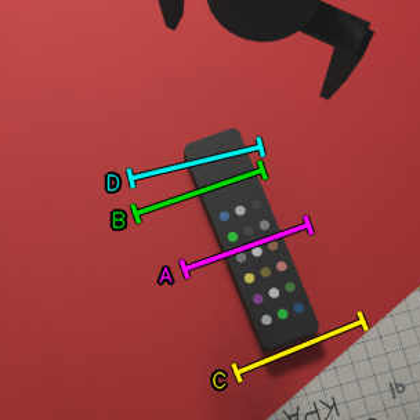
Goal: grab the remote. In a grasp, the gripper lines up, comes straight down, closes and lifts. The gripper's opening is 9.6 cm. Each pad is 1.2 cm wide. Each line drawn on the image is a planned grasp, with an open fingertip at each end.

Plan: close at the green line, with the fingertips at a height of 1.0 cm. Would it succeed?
Yes.
